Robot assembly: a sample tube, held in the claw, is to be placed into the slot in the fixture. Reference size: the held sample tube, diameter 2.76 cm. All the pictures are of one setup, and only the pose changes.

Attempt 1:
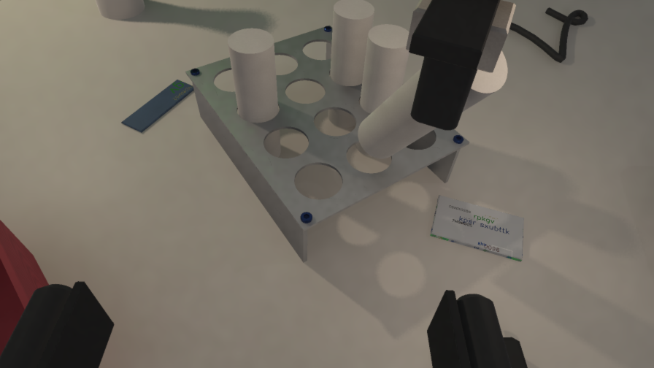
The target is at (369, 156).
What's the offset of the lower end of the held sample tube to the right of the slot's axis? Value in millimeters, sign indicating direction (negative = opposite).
3.7

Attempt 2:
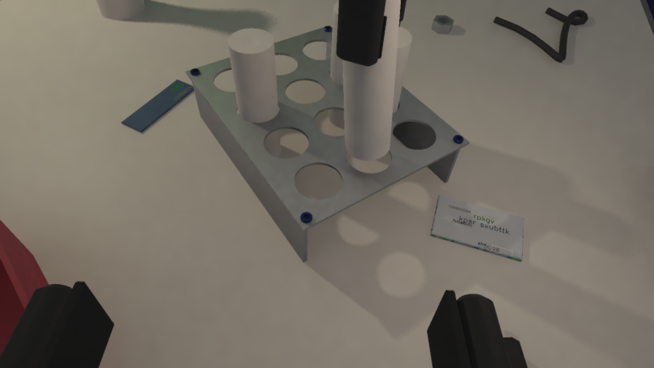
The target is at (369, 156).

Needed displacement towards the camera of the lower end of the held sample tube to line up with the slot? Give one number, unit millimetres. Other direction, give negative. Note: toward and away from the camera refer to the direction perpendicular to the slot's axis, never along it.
-2.6

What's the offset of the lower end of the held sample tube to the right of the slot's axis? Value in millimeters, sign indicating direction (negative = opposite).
-2.0

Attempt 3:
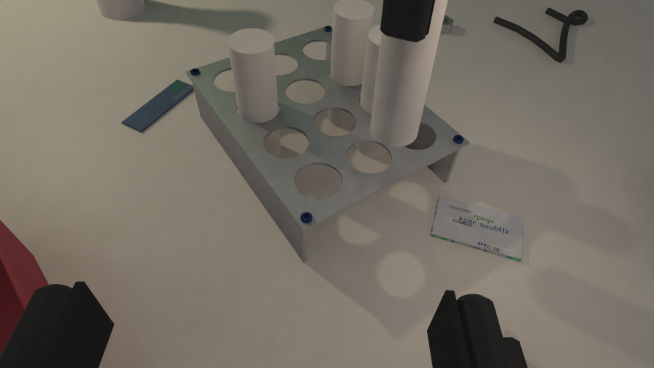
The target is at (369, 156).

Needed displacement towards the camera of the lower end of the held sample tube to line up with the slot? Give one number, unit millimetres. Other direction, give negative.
-2.7

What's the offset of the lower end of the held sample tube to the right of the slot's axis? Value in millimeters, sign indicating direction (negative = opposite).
12.0

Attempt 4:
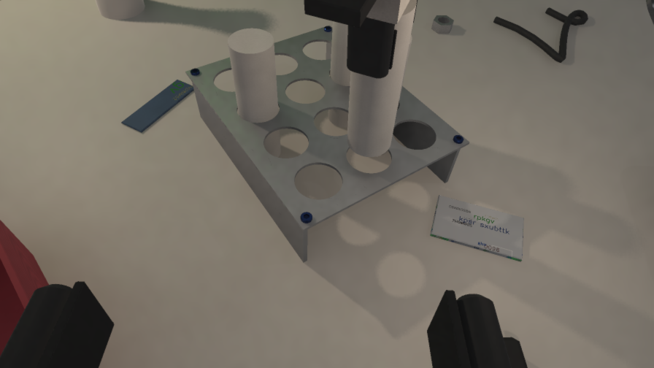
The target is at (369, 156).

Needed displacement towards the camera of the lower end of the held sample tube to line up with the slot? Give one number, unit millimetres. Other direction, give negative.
3.4

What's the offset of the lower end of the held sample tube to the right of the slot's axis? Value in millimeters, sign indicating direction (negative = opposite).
-1.6

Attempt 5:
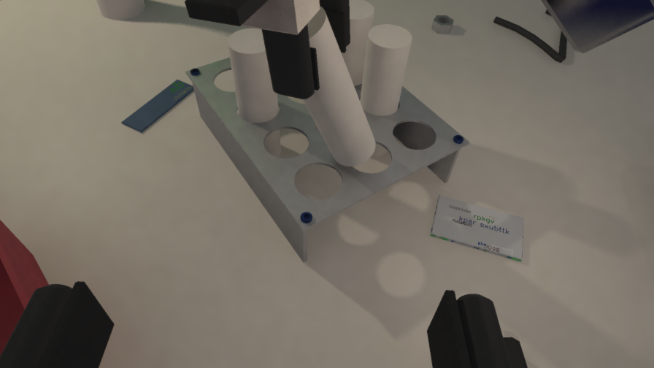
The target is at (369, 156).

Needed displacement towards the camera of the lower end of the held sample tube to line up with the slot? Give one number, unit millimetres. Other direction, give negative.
-2.5

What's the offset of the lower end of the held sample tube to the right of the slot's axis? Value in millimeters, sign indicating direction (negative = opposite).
-9.8

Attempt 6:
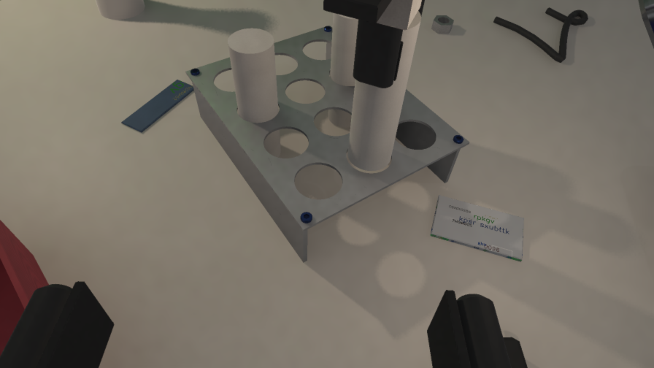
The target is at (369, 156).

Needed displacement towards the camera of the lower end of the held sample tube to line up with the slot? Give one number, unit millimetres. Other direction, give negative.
0.0

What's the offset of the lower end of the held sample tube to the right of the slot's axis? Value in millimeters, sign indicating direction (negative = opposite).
0.0

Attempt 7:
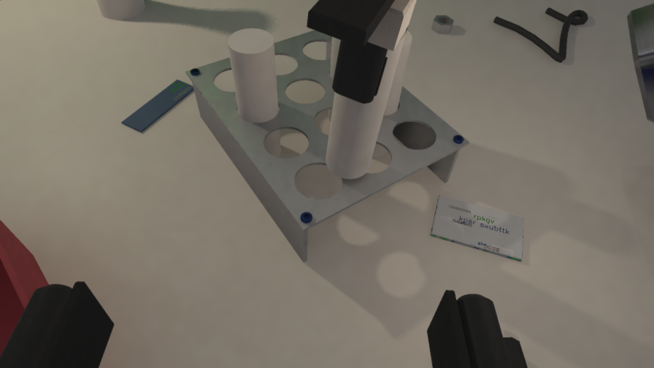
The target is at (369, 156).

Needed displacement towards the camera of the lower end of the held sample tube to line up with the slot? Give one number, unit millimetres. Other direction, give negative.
-10.0

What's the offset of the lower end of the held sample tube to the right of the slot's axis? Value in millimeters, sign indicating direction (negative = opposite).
-12.9

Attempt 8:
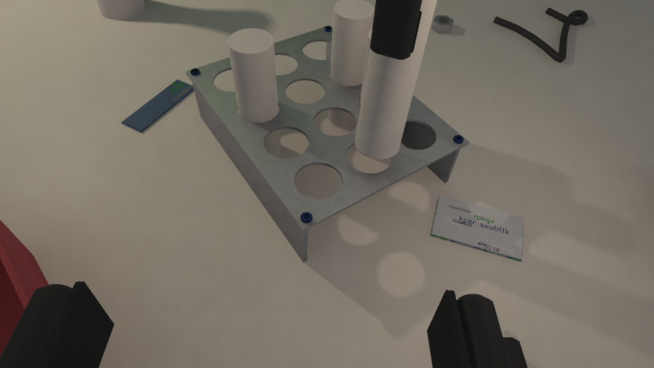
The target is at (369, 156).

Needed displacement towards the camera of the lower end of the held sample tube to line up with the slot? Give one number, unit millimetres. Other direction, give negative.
-0.7

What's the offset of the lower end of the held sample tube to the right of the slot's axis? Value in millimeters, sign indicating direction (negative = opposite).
3.6
